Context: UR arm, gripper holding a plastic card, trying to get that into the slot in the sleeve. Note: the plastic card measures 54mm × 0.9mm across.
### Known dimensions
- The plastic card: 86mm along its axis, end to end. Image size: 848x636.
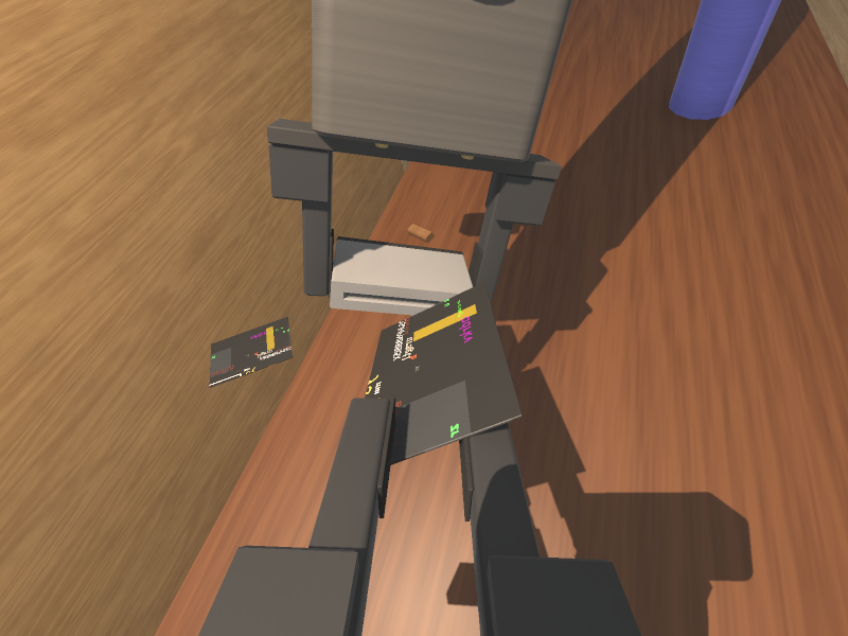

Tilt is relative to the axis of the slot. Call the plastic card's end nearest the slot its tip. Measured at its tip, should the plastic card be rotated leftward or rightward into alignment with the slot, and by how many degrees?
Leftward, 5.6°
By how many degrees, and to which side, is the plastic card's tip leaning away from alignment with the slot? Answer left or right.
5.6 degrees, right
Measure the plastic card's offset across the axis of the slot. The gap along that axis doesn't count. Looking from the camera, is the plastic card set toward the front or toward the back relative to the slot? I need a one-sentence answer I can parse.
It is set toward the front.
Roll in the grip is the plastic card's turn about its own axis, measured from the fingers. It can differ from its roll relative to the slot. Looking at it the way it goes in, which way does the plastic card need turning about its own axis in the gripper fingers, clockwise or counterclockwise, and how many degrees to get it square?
29.3° clockwise
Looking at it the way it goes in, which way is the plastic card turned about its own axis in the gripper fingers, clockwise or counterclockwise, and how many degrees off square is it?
29.3° counterclockwise
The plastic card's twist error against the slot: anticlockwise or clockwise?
The twist error is anticlockwise.
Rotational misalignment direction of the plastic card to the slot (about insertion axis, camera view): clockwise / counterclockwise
counterclockwise
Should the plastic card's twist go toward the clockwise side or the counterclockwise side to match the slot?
clockwise
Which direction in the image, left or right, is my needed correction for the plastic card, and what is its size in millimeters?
Left, 12.6 mm
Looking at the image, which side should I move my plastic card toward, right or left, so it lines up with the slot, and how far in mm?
Left, 12.6 mm
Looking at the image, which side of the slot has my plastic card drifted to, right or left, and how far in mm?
Right, 12.6 mm
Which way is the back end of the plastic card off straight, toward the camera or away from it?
Toward the camera, by 15.6°.
